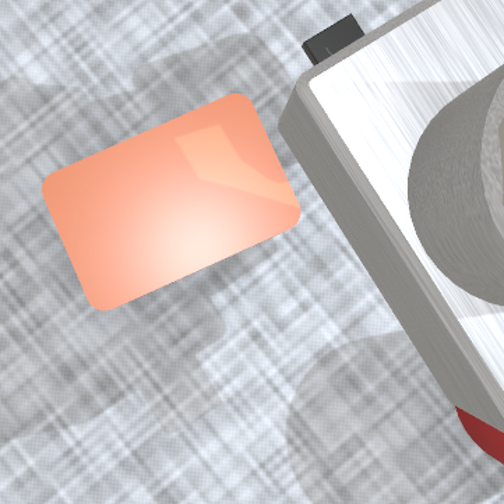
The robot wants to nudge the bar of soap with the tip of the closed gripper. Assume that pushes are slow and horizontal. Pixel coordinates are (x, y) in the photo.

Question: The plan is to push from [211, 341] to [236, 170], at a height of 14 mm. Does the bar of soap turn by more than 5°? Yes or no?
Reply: Yes

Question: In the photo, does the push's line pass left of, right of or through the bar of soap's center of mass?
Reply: Right of it

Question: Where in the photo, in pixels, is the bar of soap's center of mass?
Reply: [172, 203]

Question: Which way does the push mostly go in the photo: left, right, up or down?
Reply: up
